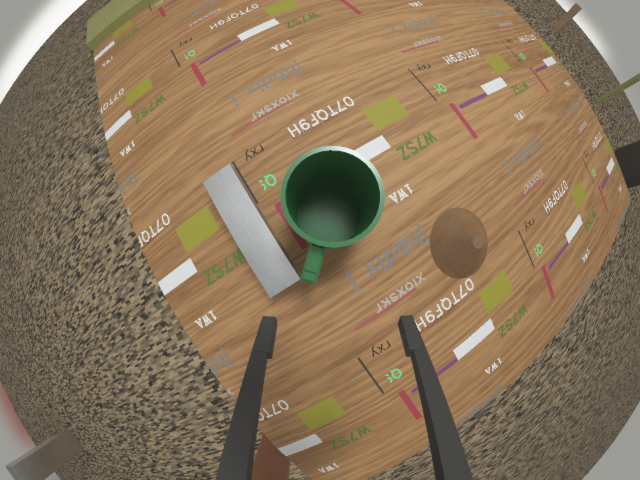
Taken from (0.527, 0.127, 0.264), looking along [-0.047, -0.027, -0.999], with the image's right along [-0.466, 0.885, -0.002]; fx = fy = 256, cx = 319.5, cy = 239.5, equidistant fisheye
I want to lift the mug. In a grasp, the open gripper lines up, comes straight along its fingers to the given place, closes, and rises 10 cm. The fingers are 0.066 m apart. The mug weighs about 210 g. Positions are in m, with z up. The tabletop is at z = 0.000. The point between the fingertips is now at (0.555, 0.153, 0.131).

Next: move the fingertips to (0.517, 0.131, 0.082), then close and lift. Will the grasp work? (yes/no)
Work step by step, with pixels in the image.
Open fingertips: (286, 243) and (377, 243)
Their height above the table: 0.082 m
Way in: clear.
The fingers overlap it by 0.008 m from their tips.
They meet a corner or a slope.
That's too steep for friction to hold.
Answer: no

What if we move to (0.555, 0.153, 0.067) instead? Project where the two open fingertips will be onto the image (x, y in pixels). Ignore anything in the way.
(290, 299) and (374, 299)

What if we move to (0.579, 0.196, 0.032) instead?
(324, 336) and (393, 334)

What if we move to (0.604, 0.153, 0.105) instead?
(252, 370) and (349, 373)

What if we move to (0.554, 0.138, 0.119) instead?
(259, 302) and (372, 303)
